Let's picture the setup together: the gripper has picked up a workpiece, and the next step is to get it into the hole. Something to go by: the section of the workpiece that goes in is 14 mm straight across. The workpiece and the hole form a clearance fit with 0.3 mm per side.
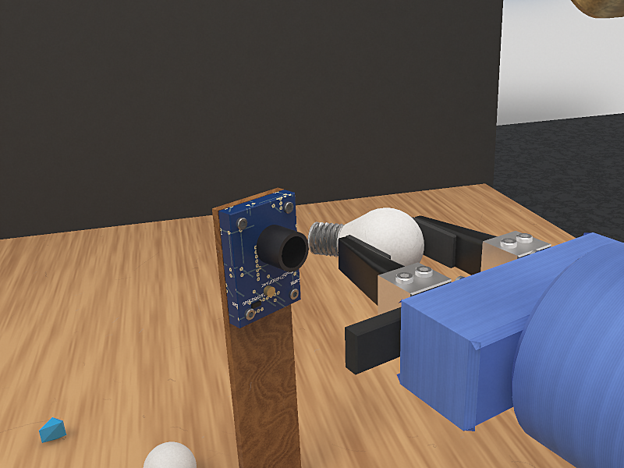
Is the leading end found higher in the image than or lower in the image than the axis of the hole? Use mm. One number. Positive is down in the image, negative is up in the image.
-9

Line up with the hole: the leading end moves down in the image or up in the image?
Down

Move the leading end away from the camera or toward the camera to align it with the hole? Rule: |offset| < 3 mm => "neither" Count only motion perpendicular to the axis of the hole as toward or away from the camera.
Away

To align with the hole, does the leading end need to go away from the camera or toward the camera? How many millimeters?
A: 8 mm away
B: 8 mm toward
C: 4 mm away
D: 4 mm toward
A

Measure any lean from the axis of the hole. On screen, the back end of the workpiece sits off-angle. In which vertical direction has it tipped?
Up

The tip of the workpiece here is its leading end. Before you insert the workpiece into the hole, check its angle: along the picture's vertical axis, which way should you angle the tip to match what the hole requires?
Up

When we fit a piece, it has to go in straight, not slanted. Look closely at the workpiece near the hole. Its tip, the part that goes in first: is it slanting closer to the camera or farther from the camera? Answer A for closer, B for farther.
A

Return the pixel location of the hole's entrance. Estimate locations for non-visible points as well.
[294, 252]

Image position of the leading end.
[314, 237]

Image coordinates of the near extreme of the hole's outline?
[283, 248]

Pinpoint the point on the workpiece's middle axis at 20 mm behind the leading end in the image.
[359, 242]

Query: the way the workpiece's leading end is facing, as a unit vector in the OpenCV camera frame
[-0.90, -0.09, 0.43]

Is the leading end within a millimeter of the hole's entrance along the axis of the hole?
No

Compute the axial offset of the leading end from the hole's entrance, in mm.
16

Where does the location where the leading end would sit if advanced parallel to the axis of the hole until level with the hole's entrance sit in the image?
[289, 229]

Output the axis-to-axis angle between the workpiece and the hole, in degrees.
20
